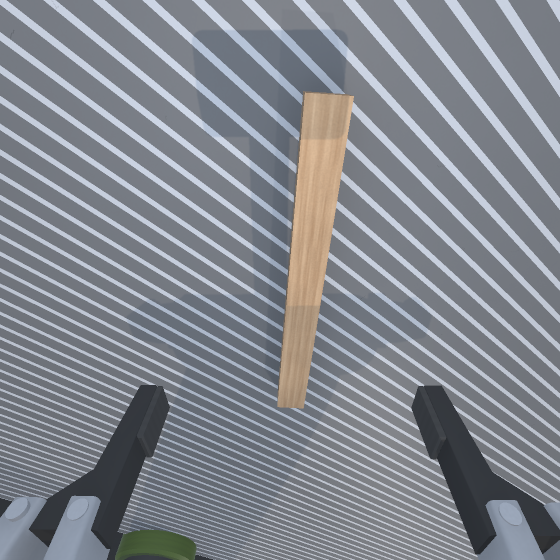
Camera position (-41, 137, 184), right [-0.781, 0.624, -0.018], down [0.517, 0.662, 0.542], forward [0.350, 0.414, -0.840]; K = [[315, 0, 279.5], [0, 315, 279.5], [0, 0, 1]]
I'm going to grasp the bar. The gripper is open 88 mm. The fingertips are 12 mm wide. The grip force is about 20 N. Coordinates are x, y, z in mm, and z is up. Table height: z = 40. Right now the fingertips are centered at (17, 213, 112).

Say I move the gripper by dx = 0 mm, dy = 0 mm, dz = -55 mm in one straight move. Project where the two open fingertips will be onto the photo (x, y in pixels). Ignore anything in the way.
(201, 303) and (376, 302)

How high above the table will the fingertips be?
17 mm

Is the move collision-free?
Yes
